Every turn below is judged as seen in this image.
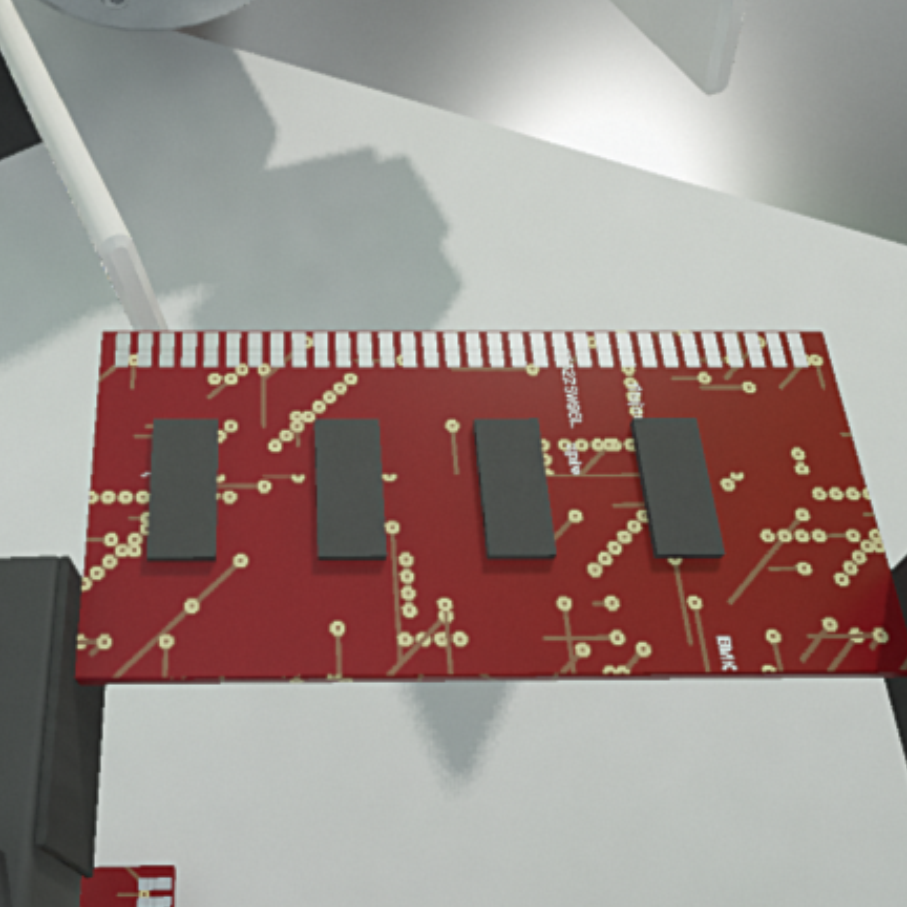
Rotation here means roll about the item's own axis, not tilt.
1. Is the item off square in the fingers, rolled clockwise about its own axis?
yes
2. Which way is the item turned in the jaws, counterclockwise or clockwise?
clockwise
